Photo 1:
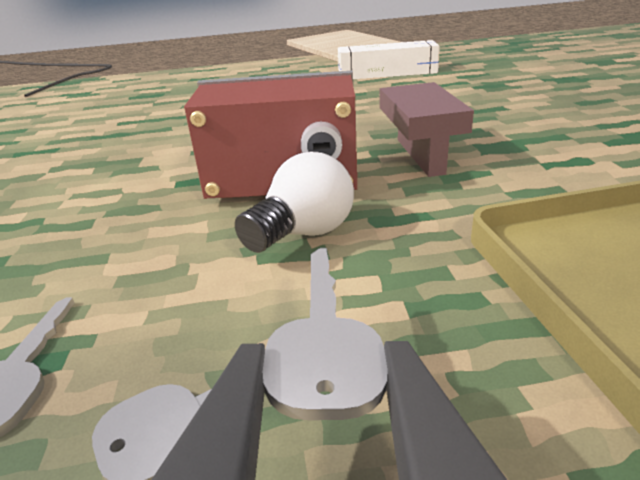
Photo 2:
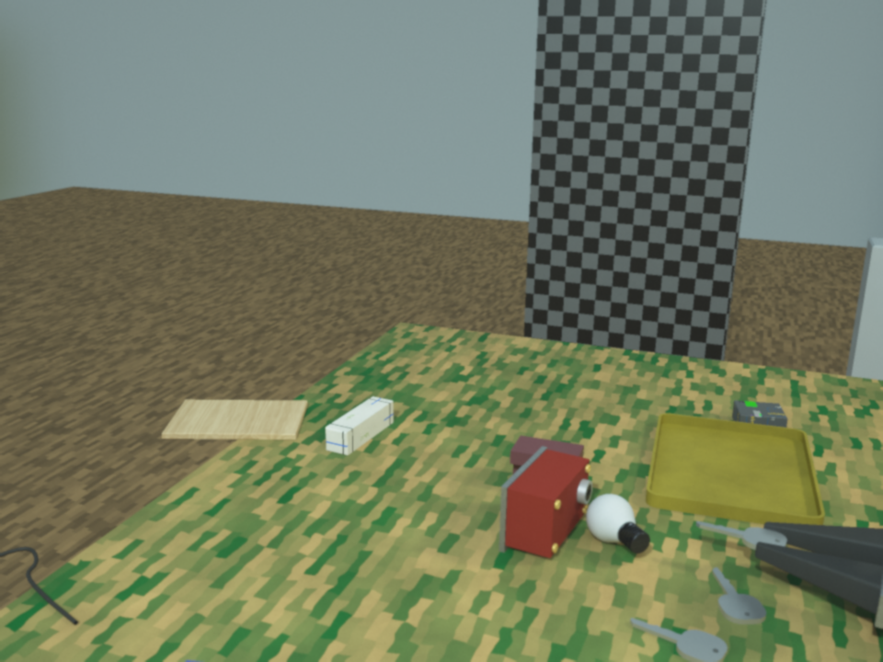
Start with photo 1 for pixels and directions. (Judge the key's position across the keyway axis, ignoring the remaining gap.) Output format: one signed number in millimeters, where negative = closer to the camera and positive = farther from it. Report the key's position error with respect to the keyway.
3
